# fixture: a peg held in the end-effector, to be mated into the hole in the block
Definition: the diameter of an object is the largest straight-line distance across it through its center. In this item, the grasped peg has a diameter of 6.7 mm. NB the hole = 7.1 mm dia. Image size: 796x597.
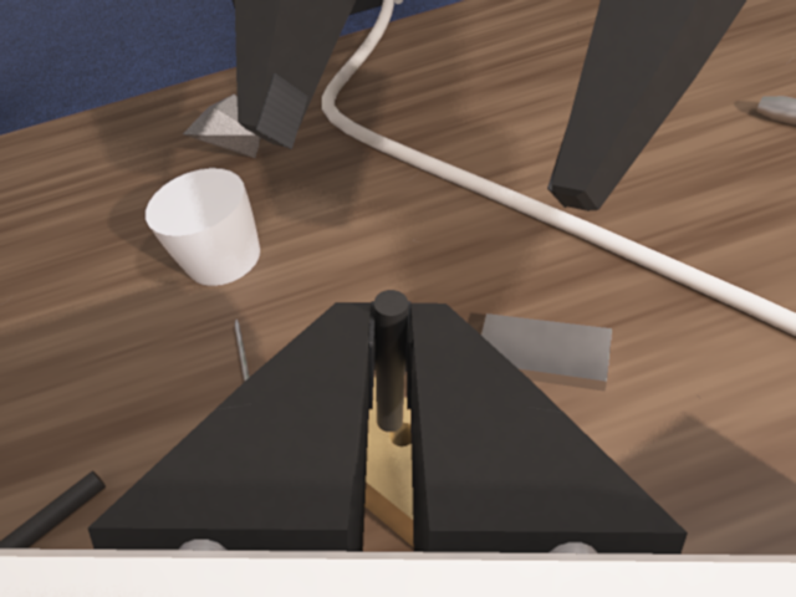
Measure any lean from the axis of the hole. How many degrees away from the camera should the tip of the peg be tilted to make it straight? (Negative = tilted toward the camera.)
-3°
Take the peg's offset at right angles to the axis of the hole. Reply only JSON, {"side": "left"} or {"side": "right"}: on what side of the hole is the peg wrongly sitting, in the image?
{"side": "left"}
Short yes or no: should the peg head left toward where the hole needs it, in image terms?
No
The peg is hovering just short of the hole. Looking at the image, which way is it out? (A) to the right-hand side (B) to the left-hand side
B
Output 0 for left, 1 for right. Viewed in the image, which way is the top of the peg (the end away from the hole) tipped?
1
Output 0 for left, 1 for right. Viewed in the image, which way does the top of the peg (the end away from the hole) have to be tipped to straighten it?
0
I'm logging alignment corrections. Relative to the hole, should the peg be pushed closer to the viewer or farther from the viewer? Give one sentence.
It should be pushed farther from the viewer.
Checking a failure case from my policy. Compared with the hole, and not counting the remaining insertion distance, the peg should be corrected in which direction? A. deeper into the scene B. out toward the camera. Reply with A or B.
A
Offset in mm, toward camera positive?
0.8 mm
